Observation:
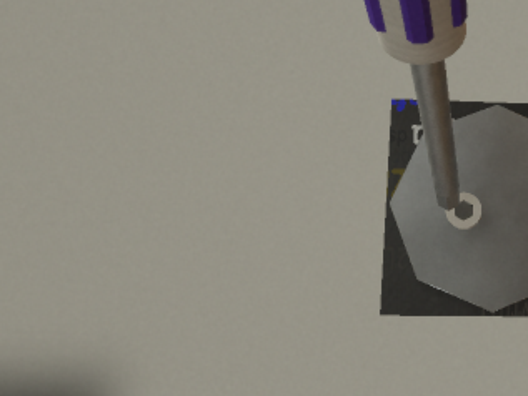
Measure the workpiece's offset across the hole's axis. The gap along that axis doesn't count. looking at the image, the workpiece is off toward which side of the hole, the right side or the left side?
the left side
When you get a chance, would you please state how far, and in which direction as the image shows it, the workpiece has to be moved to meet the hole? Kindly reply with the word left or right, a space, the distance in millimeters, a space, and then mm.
right 3 mm
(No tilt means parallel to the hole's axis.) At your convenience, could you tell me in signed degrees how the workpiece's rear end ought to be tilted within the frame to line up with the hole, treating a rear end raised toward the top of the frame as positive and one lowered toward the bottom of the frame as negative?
-21°
